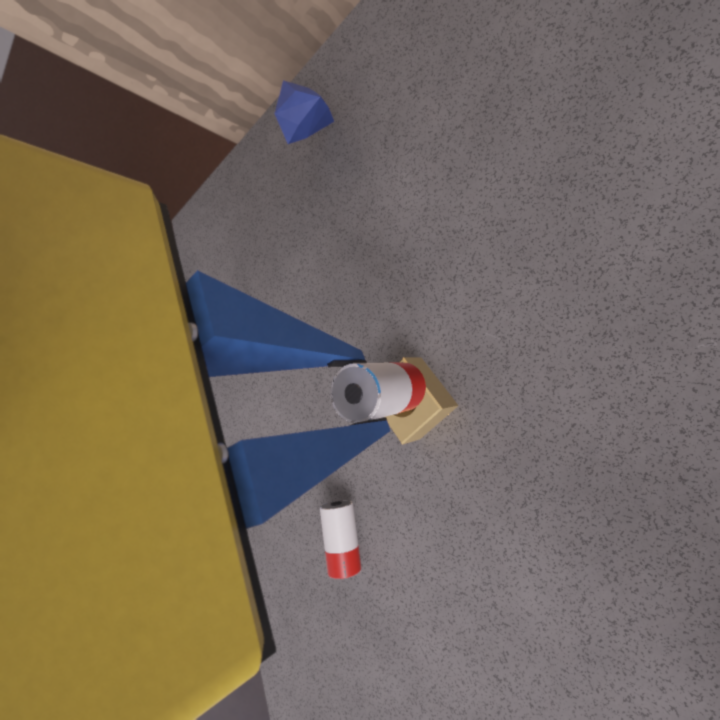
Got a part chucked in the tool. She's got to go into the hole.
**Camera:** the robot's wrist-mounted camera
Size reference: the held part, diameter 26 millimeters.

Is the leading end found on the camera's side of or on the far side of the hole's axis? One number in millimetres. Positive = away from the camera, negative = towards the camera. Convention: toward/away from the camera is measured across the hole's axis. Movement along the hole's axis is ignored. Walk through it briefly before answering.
Leading end at [403, 386], hole at [400, 397]
Gap along the axis ≈ 38.5 mm
Pushed straight in, it lands at [437, 383]
Its miss has a component of 38.0 px towards the camera
Scale that way ≈ 1.37 px/mm
Offset = 38.0 / 1.37 = 27.7 mm
So: -27.7
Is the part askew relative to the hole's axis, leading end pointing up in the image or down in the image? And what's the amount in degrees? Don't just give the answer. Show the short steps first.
Leading end at [403, 386]
50 mm back along its center line: [354, 393]
If it were straight, that would be at [343, 391]
The difference has a component of 3.1 px down in the image
At about 2.29 px/mm, that's 3.1 / 2.29 = 1.4 mm
Its back end leans asin(1.4 / 50) = 2° that way, so its leading end points up in the image
So: 2 degrees up
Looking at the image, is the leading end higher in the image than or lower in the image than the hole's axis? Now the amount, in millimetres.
6.1 mm higher
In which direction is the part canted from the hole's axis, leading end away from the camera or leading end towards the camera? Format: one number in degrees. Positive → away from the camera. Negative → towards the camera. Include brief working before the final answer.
If it were straight, the part would be seen about 32° from end-on
It's seen about 26° from end-on
Its back end leans 32 - 26 = 6° towards the camera, so its leading end points away from the camera
So: 6
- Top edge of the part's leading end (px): [400, 362]
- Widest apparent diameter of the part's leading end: 48 px
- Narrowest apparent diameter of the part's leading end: 43 px
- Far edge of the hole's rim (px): [383, 398]
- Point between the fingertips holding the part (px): [373, 391]
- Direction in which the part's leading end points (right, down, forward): [0.52, -0.01, 0.86]
